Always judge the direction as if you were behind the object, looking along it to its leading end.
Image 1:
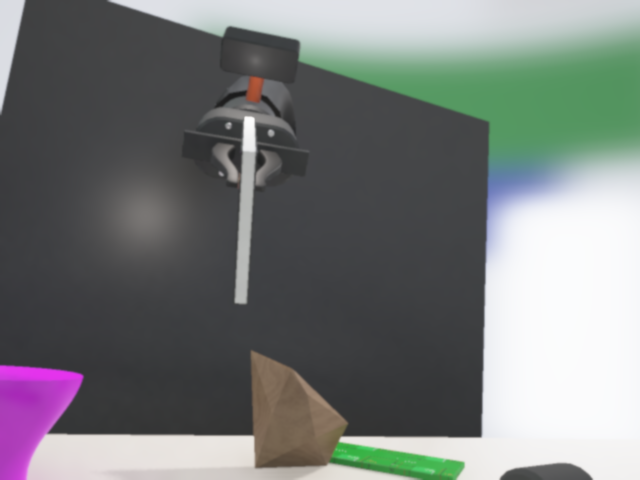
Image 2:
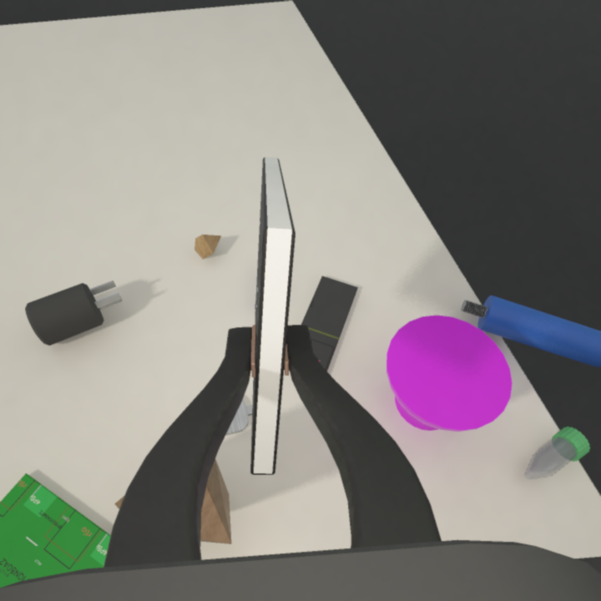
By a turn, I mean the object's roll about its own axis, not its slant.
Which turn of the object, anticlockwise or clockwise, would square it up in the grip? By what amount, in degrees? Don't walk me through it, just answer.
Anticlockwise, 5°
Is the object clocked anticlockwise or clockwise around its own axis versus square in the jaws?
Clockwise
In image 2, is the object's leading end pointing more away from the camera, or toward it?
Away
